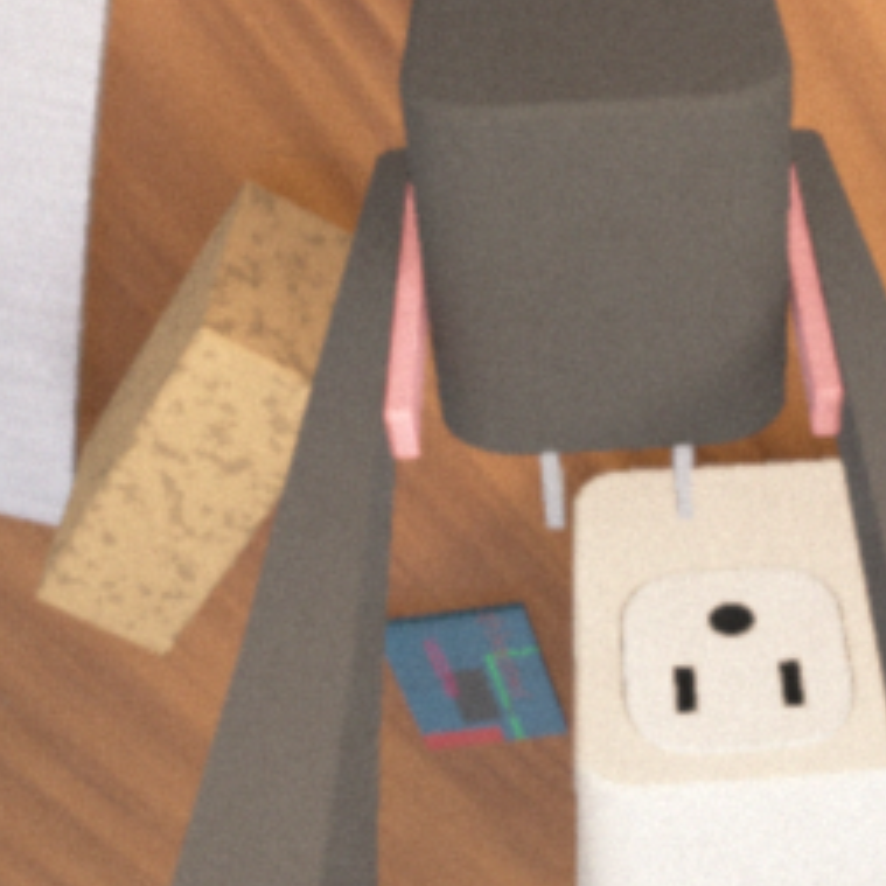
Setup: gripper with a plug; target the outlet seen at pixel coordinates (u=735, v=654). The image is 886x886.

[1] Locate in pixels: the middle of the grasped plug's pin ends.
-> [617, 470]
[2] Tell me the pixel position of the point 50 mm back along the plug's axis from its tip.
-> [593, 36]
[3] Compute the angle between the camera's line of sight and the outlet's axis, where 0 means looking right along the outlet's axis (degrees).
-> 40 degrees
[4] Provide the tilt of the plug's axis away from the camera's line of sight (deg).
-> 47 degrees
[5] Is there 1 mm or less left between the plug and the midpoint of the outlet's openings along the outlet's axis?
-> No
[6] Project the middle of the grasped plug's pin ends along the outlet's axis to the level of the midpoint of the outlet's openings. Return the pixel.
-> [632, 712]
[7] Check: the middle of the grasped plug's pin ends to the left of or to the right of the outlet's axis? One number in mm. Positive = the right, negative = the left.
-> -12
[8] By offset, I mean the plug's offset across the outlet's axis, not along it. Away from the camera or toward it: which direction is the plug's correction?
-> Away from the camera.
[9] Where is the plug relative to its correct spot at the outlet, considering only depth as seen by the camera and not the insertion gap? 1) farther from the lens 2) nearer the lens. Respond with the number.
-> 2
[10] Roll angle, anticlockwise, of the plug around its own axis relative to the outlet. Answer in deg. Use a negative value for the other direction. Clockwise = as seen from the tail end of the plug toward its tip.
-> 1
